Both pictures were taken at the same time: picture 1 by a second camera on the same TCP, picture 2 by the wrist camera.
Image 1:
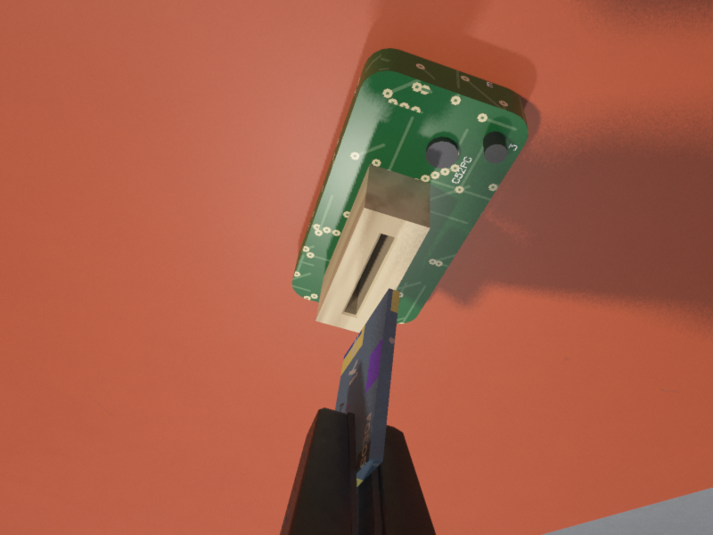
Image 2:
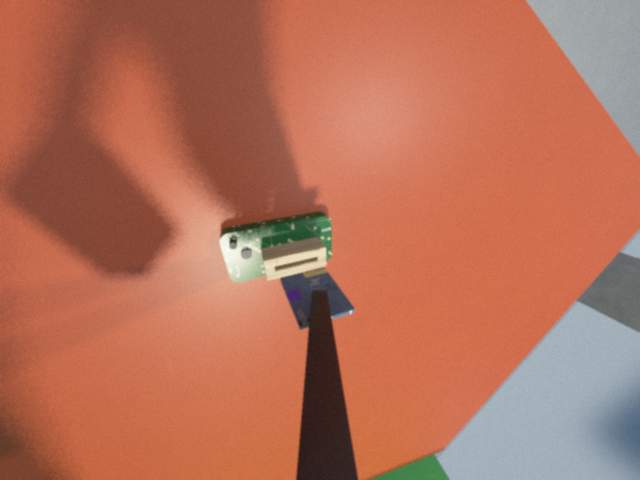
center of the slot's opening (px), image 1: [367, 278]
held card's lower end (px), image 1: [369, 325]
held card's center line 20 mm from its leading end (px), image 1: [356, 420]
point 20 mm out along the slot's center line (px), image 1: [358, 358]
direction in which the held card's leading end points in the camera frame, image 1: [0.13, -0.72, 0.68]
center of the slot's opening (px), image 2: [297, 263]
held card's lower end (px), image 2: [302, 273]
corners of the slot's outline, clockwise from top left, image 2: [274, 266], [317, 256], [317, 260], [275, 271]
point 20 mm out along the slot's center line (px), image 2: [307, 285]
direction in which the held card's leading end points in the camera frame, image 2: [-0.38, -0.45, 0.81]
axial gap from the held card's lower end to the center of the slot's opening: 12 mm
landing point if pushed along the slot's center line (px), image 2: [296, 261]
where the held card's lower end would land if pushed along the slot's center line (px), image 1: [374, 281]

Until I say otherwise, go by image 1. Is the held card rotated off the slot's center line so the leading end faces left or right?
right

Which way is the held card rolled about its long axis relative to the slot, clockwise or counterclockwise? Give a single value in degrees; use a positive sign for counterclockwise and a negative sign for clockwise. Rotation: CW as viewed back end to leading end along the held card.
-3

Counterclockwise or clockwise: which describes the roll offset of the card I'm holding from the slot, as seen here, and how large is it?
Clockwise, 3°.

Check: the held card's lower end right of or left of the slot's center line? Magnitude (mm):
right, 1 mm

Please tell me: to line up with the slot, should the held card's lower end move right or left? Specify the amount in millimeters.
left, 1 mm

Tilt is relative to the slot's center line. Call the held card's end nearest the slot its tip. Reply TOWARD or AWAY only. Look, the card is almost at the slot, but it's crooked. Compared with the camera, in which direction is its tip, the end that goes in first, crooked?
TOWARD

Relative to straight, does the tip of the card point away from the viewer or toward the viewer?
toward
